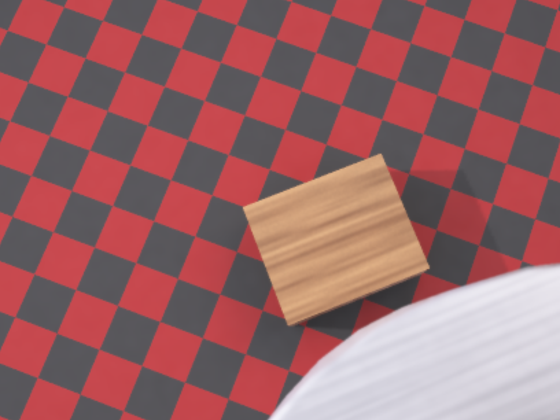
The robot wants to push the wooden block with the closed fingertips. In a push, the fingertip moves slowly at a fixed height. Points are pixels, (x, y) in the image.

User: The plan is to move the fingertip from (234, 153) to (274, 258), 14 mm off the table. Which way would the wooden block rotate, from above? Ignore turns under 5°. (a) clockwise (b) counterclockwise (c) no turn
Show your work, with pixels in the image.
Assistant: In the image, it goes mostly down.
The center of mass is at (335, 242).
The push's line passes left of the center of mass.
Pushing down, left of the center of mass, turns it counterclockwise.
Answer: b
